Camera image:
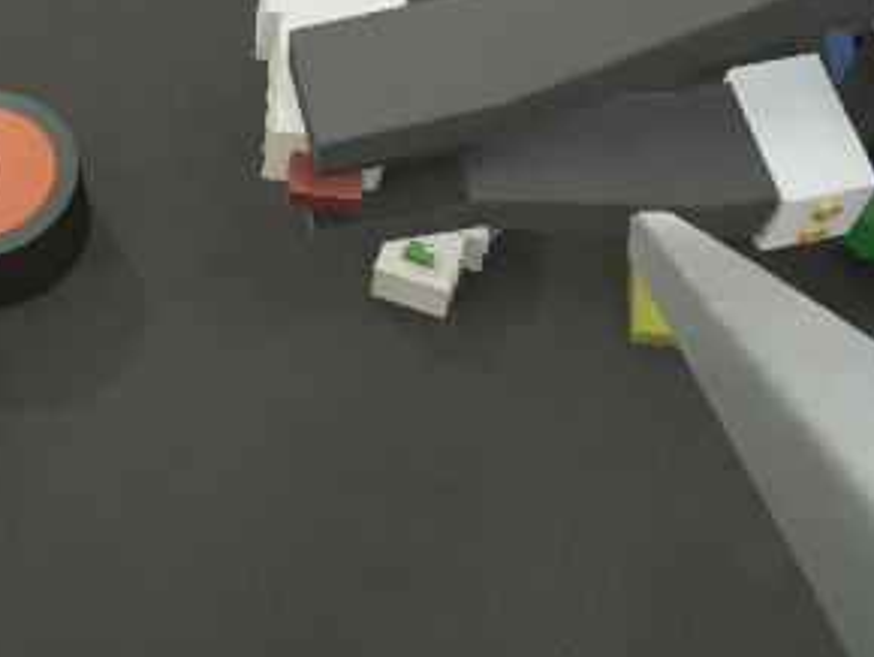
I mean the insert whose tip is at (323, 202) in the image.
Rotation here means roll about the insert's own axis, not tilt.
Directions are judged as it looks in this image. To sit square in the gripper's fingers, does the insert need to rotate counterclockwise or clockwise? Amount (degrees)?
9 deg counterclockwise
